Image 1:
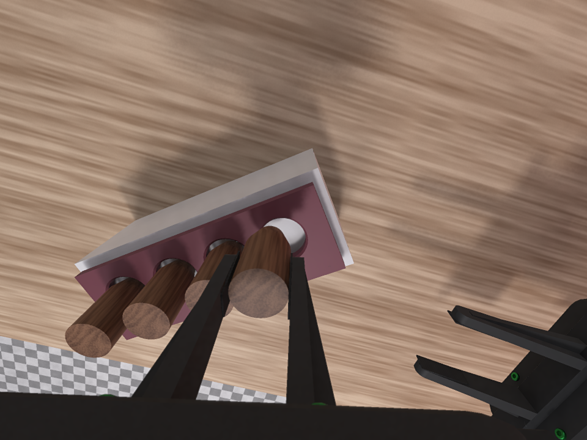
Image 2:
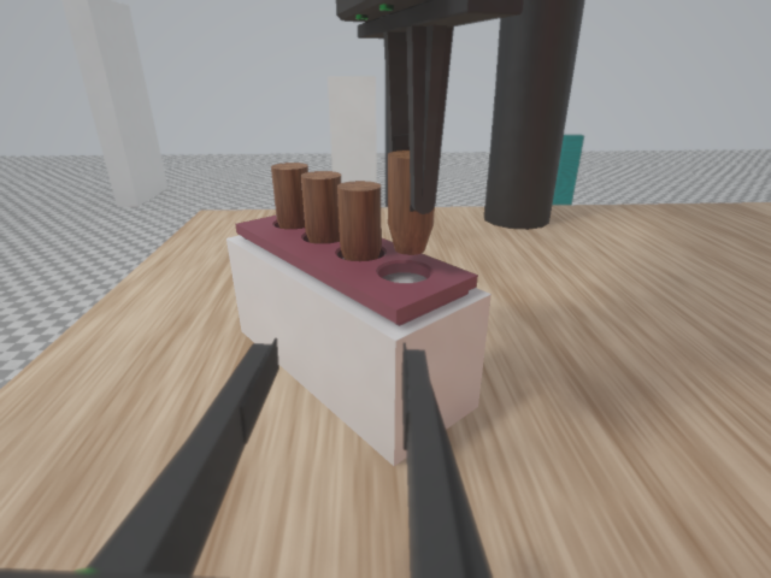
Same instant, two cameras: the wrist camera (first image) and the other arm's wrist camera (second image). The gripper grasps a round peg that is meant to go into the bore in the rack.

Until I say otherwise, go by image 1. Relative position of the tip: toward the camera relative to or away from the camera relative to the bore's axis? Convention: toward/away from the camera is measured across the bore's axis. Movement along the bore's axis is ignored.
toward
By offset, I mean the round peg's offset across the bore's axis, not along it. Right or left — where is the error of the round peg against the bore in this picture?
Left
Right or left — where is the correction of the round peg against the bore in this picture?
Right
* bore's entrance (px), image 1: (282, 240)
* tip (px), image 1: (270, 238)
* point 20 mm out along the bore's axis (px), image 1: (280, 259)
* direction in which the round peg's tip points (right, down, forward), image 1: [0.02, -0.38, 0.92]
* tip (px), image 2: (410, 249)
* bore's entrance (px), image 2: (404, 270)
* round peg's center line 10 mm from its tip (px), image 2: (410, 229)
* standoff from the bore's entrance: 0.0082 m
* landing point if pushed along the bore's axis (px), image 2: (409, 265)
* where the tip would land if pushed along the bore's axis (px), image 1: (271, 232)
